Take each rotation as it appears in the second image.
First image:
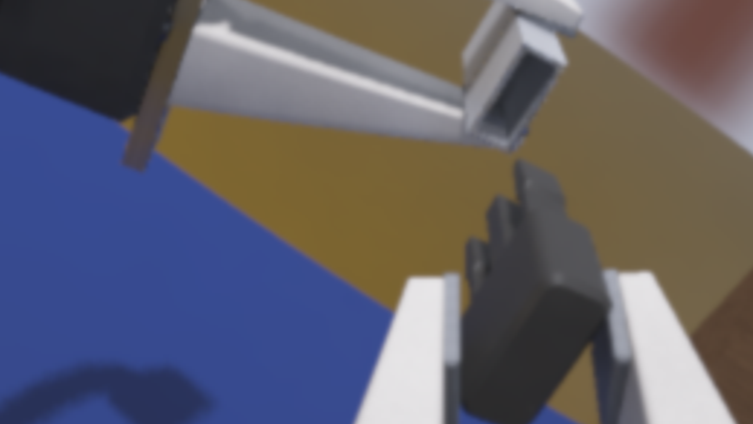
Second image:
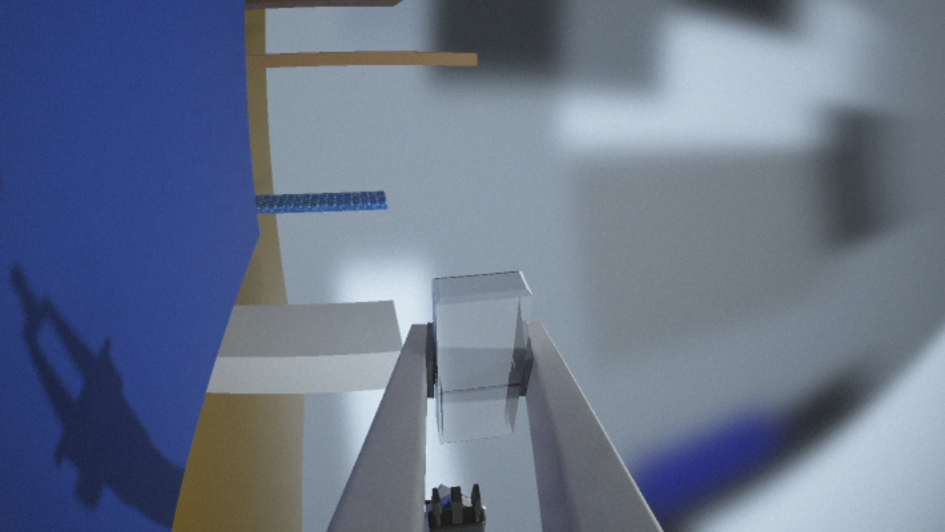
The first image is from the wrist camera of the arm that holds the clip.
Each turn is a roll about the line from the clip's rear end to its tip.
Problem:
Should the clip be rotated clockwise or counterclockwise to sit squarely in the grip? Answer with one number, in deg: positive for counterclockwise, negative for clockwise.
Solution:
-29

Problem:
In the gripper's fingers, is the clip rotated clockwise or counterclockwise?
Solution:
counterclockwise
